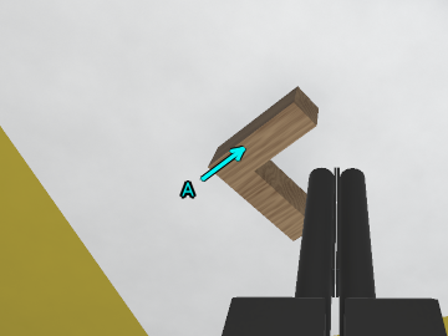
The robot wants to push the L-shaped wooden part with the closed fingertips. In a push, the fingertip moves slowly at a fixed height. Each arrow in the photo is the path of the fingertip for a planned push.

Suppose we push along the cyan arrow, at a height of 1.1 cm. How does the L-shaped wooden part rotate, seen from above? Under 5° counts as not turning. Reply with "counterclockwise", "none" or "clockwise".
clockwise
